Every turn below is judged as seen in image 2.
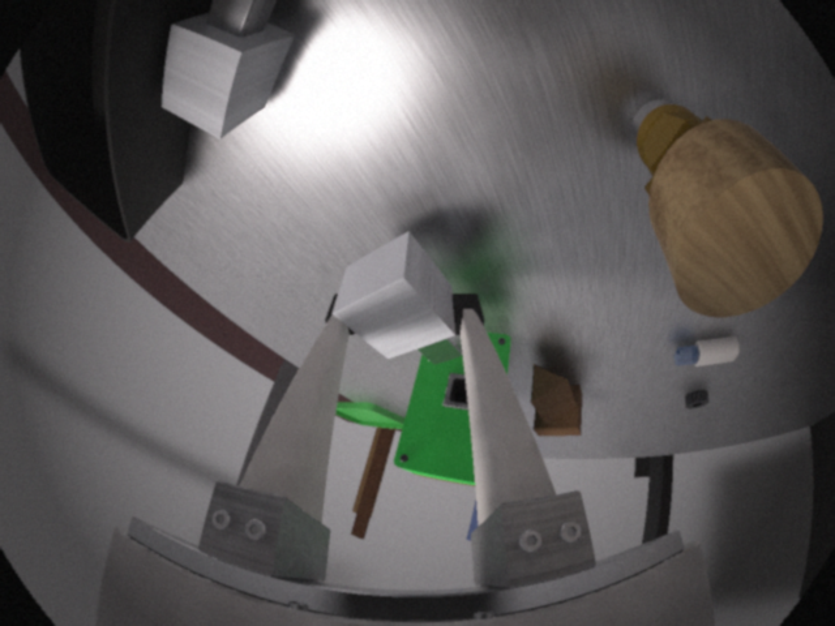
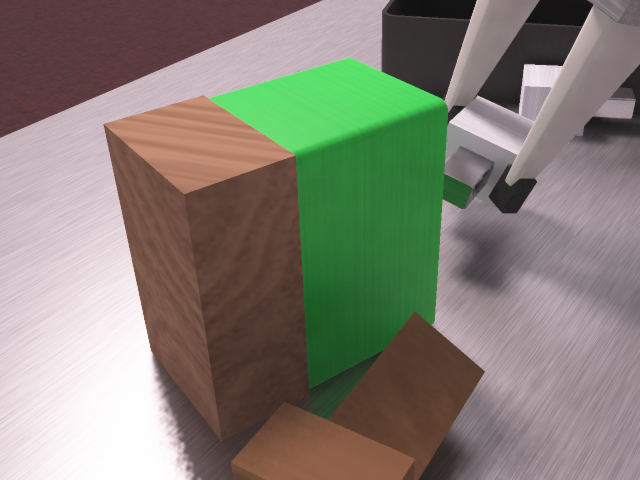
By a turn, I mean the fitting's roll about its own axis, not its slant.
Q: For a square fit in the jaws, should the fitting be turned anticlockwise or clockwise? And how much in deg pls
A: 3 degrees clockwise
